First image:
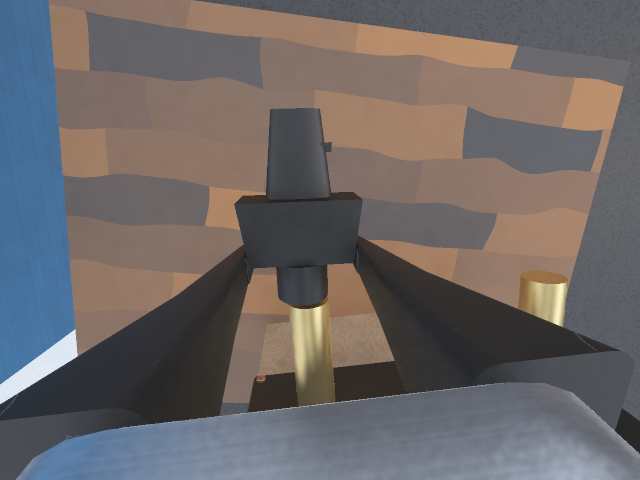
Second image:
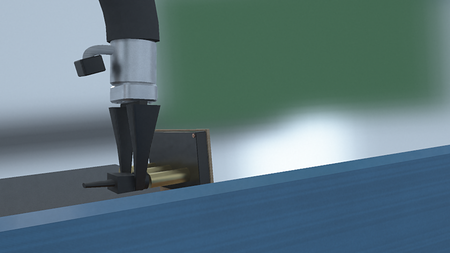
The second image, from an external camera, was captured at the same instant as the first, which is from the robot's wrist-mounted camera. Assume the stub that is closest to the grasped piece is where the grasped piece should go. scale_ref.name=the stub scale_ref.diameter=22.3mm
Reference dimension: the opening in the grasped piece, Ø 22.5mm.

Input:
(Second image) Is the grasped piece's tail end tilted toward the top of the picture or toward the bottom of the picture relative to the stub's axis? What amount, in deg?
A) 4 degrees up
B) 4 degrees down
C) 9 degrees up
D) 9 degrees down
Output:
A
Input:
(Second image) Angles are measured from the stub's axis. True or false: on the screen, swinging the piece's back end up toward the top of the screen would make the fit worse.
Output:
True
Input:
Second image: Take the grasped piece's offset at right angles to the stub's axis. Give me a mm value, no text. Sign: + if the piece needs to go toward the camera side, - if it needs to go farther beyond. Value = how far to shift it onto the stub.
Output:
-3
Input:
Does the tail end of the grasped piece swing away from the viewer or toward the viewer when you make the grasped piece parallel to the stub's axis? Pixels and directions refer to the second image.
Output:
toward
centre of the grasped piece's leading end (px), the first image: (303, 293)
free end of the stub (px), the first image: (308, 300)
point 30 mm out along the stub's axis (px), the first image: (303, 246)
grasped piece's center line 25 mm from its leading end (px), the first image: (301, 249)
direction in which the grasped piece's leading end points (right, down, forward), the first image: [0.02, 0.96, 0.29]
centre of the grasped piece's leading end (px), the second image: (146, 180)
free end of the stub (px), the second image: (148, 180)
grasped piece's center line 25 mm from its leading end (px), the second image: (130, 181)
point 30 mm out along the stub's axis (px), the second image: (130, 184)
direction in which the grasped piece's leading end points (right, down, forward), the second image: [0.87, -0.02, 0.49]
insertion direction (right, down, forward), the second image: [0.85, -0.09, 0.52]
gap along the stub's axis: 5 mm
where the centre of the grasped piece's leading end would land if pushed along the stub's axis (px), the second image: (149, 179)
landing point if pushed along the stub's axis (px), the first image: (303, 302)
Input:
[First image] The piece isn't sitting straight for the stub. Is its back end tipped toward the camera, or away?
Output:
Toward
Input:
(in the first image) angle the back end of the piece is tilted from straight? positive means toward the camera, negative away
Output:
+4°
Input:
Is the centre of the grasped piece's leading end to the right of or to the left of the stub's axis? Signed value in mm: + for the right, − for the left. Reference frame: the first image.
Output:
-2
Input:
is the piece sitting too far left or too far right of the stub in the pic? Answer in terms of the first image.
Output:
too far left
